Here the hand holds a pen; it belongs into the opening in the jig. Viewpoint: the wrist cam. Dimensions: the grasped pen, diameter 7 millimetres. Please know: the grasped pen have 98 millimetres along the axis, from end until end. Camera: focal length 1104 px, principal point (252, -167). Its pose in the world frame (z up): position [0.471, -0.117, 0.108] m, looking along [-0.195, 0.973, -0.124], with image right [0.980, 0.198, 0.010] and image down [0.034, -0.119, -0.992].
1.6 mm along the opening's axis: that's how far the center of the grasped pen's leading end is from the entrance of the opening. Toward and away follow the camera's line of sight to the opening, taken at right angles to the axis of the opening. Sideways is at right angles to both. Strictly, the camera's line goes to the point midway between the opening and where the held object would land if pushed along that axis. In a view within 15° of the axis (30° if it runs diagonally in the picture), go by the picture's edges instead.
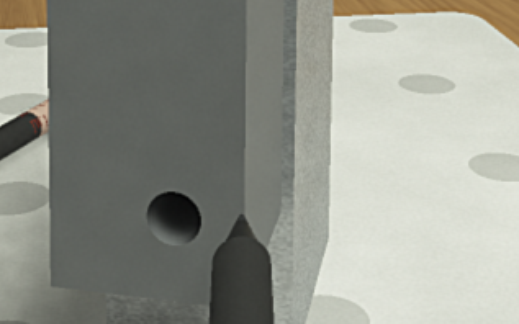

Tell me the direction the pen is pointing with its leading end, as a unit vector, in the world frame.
[-0.21, 0.98, 0.01]

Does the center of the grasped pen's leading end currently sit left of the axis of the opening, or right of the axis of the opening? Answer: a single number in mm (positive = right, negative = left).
7.7

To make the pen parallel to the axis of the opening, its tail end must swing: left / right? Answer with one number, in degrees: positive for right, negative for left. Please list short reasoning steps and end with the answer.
Leading end at (241, 216)
20 mm back along its center line: (241, 303)
If it were straight, that would be at (204, 298)
The difference has a component of 35.1 px right
At about 9.13 px/mm, that's 35.1 / 9.13 = 3.8 mm
Its tail end leans asin(3.8 / 20) = 11° that way, so its leading end points left
Answer: -11

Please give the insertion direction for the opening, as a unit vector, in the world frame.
[0.00, 1.00, 0.00]

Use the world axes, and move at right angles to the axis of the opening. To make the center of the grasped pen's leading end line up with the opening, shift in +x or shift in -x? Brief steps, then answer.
Move right ≈ -7.7 mm, along [0.90, 0.00, -0.43]
Move away from the camera ≈ 6.0 mm, along [-0.43, 0.00, -0.90]
x: -7.7 × 0.9 + 6.0 × -0.43 = -9.5 mm
Answer: -x

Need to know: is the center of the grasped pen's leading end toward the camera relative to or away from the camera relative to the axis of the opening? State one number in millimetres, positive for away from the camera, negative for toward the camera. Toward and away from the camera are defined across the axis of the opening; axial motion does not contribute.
-6.0

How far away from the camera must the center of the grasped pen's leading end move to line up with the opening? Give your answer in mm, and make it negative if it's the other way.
6.0

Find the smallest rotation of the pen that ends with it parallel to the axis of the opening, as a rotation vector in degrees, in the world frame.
[-1, 0, -12]

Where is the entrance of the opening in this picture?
(173, 218)

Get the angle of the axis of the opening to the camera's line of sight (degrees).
30

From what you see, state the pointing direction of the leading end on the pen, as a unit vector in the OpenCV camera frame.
[-0.01, -0.14, 0.99]

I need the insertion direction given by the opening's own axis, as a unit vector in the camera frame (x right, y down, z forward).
[0.20, -0.12, 0.97]

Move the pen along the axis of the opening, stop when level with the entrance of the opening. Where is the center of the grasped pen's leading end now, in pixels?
(244, 210)
